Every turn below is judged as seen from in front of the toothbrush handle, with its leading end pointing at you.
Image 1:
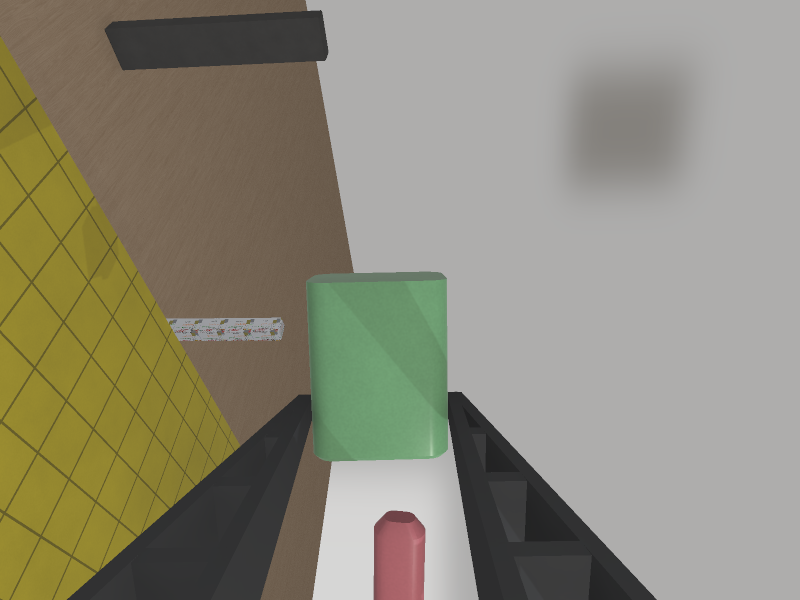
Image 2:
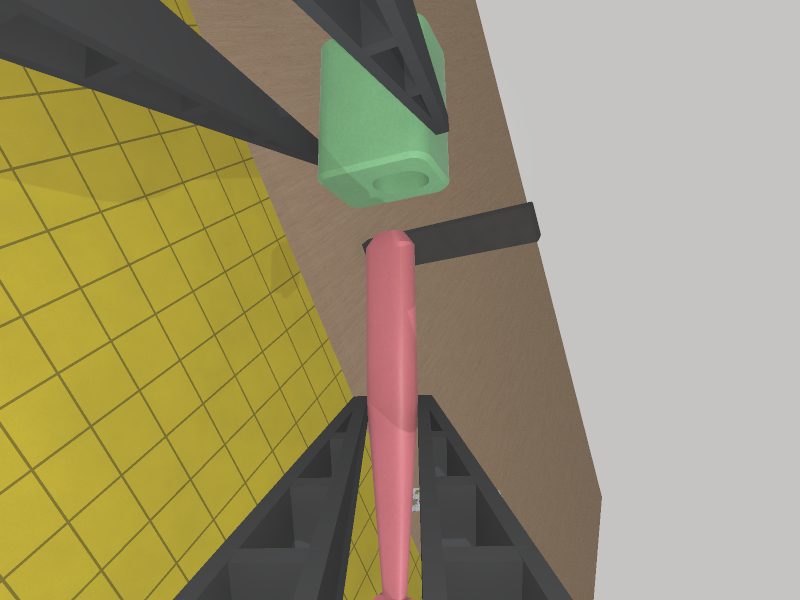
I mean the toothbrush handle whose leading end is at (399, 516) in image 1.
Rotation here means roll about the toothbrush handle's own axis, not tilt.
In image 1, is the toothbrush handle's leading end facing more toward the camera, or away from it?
toward
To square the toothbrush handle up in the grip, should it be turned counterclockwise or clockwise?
counterclockwise
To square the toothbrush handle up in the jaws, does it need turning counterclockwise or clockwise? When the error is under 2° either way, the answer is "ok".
counterclockwise
